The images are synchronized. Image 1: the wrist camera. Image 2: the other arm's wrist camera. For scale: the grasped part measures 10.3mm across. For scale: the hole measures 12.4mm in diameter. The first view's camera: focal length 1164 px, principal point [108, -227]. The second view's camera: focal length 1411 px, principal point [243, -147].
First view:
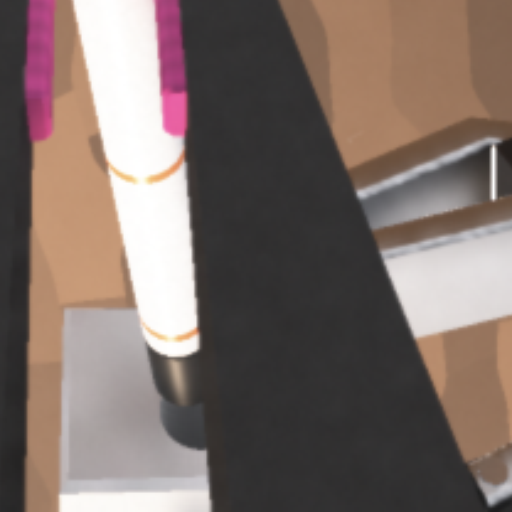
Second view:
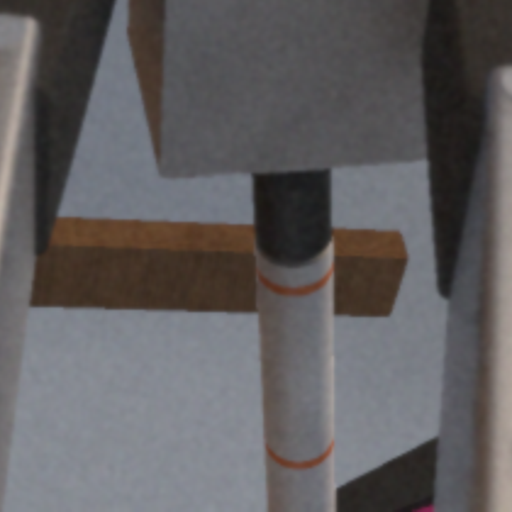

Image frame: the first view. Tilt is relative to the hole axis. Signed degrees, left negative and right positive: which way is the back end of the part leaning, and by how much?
-6.2°

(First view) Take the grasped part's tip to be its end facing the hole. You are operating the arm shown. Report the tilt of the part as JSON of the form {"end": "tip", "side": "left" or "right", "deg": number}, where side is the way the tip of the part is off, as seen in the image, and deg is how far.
{"end": "tip", "side": "right", "deg": 6.2}

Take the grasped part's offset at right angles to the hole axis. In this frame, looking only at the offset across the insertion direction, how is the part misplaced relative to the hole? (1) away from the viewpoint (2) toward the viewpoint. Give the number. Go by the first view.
1

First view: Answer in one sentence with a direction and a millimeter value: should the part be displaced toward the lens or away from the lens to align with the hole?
It should be displaced 1 mm toward the lens.

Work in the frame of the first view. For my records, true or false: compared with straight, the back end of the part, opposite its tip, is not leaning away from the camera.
True

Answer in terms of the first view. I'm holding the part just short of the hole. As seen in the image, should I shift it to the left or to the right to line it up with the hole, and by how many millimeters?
To the right, 2 mm

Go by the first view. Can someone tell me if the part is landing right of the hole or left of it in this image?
It's landing left of it.

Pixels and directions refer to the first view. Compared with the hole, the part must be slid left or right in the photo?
Right
